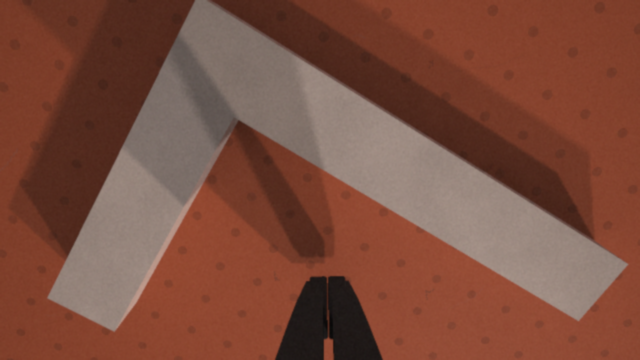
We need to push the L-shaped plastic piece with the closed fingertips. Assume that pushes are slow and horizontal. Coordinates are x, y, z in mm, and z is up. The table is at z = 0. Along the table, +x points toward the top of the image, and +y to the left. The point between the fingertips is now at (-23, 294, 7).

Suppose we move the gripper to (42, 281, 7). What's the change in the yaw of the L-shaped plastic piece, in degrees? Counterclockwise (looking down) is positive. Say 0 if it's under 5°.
22
